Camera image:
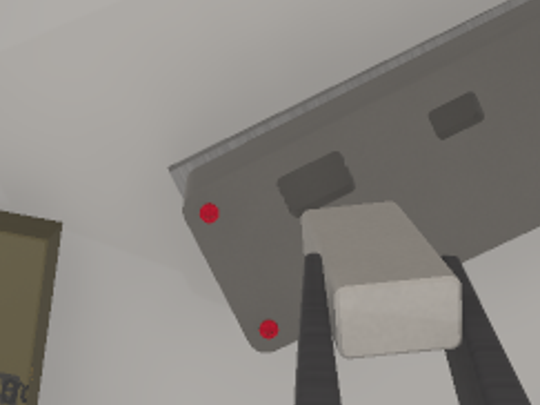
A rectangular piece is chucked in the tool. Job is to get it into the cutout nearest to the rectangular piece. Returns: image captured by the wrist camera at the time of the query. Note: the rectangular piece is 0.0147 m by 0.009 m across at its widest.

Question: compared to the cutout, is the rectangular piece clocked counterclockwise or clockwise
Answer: clockwise
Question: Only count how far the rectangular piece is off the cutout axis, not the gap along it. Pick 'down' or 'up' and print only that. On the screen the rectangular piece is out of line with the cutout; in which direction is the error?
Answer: up
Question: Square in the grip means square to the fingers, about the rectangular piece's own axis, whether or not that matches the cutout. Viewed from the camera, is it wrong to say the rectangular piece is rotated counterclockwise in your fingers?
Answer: No
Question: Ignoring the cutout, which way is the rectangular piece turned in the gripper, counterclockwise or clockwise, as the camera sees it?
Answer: It's turned counterclockwise in the gripper.
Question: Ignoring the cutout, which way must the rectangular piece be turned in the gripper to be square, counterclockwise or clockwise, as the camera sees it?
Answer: It must be turned clockwise in the gripper.
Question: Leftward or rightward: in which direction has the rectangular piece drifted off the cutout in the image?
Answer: Leftward
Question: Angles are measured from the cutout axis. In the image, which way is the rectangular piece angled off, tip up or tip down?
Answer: Tip up
